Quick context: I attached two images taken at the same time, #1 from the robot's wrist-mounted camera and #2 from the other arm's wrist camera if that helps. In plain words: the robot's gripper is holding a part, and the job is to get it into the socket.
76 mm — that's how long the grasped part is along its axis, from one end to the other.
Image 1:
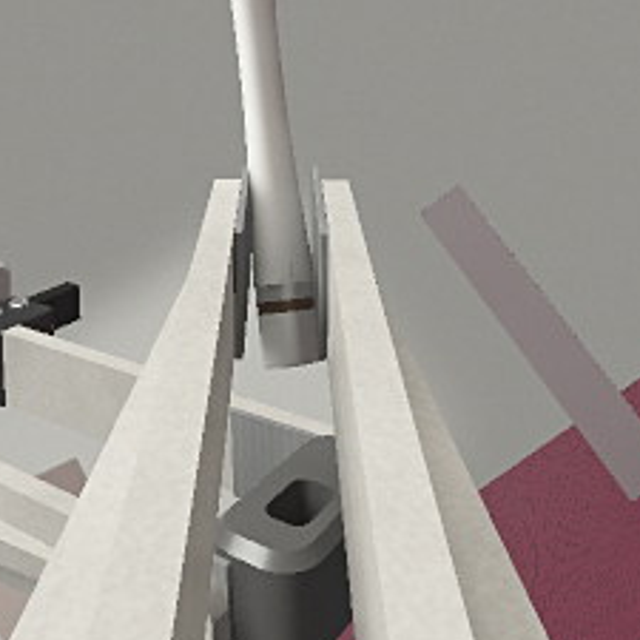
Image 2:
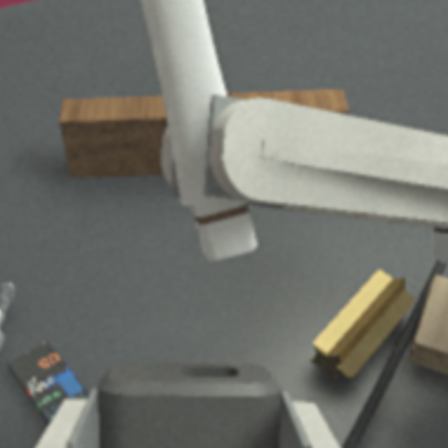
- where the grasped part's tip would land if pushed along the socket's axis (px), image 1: (297, 518)
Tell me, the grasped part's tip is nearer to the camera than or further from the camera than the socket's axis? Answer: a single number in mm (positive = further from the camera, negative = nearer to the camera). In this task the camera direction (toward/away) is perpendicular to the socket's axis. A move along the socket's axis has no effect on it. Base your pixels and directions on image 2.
2.0
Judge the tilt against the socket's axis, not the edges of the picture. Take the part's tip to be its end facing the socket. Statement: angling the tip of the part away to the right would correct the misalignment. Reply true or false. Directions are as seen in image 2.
false
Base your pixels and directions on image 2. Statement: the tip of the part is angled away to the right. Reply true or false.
true
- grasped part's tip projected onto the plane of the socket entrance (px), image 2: (227, 369)
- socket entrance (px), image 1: (300, 501)
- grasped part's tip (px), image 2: (230, 250)
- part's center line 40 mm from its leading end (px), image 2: (179, 34)
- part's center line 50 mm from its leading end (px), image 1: (258, 42)
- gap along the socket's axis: 23.4 mm
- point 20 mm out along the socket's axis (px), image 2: (211, 268)
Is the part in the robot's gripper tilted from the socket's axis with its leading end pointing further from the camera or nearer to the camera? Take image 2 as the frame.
further
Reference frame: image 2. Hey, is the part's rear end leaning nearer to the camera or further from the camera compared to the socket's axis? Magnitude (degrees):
nearer, 17°
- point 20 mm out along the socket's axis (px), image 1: (298, 374)
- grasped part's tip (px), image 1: (294, 364)
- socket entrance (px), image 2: (209, 371)
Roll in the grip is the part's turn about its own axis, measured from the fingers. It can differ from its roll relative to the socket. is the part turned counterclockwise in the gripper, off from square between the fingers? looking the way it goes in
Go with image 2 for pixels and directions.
no
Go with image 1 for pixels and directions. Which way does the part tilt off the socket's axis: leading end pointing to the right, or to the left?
right
